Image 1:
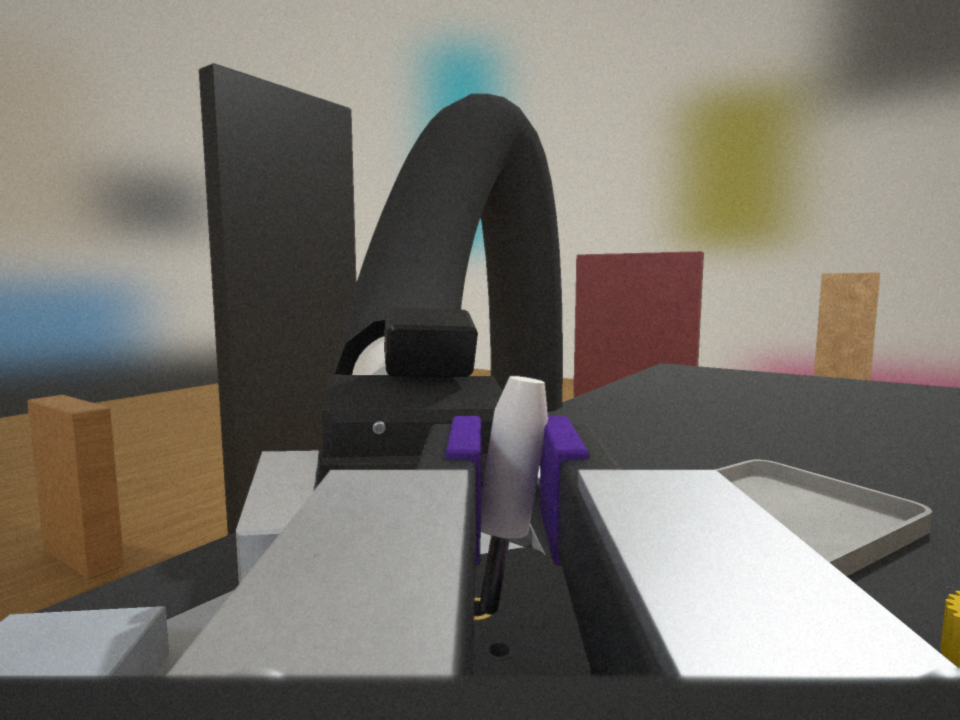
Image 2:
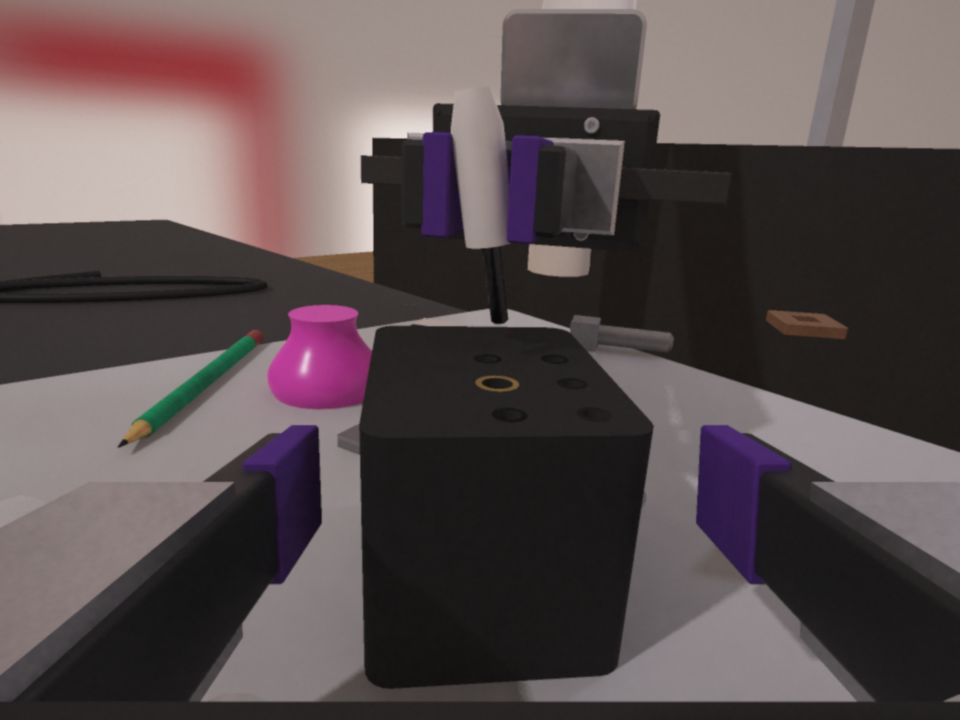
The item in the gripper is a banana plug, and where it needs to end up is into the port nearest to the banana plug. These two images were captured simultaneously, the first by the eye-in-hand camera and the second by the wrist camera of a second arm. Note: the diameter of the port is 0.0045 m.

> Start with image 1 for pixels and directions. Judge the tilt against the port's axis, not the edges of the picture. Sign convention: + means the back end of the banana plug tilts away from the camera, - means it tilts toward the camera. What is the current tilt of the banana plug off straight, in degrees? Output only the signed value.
+3
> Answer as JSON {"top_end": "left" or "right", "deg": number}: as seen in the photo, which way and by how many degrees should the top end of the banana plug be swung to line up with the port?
{"top_end": "left", "deg": 9}
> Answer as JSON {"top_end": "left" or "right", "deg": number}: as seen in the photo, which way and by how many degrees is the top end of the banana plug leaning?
{"top_end": "right", "deg": 9}
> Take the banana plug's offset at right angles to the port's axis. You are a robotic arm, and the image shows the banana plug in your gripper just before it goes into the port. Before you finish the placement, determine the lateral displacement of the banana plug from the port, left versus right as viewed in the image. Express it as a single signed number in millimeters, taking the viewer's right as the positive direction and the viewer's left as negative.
-2.4 mm
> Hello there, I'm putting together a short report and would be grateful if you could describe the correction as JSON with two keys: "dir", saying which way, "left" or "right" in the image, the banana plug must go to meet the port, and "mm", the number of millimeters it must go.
{"dir": "right", "mm": 2.4}
